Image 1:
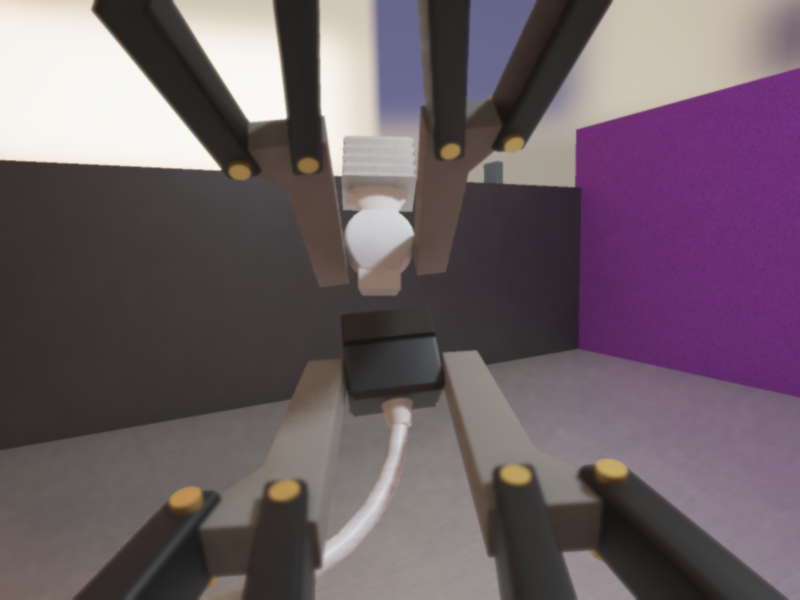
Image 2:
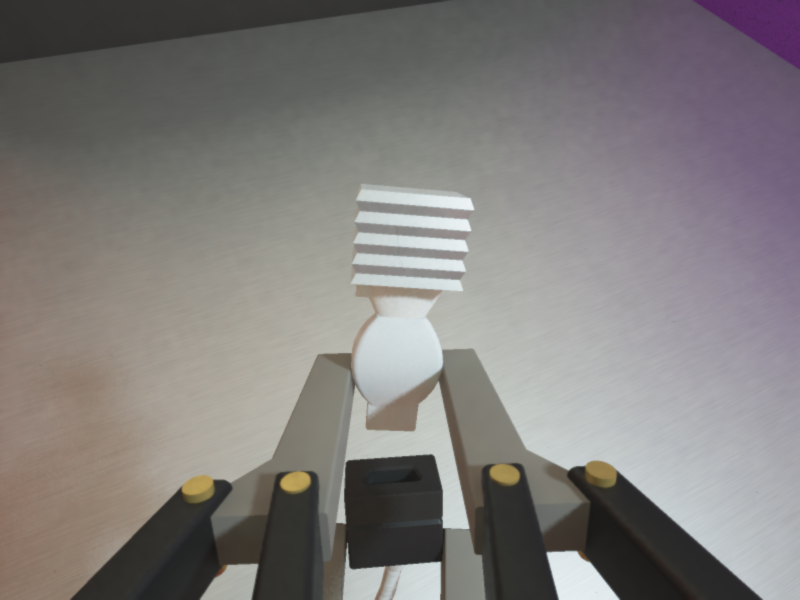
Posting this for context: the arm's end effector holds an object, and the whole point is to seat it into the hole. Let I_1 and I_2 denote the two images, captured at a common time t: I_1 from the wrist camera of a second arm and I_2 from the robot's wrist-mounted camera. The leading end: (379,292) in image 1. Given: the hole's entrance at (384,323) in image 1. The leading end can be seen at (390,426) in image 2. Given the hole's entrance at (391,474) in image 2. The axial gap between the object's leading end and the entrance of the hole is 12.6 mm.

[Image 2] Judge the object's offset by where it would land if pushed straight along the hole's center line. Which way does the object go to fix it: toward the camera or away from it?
Toward the camera, 3.1 mm.
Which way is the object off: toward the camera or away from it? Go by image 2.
Away from the camera, 3.1 mm.
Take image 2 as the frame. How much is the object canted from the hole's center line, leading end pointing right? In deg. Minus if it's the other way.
-7
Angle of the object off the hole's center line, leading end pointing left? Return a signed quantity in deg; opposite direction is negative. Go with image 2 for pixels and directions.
+7
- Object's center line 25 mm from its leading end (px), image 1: (378,228)
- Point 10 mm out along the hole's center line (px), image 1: (380,293)
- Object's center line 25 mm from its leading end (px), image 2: (398,338)
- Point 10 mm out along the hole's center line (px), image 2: (390,442)
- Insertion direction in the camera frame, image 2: [0.03, 0.95, 0.31]
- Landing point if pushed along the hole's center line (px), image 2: (391,467)
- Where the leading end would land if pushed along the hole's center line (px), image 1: (384,328)
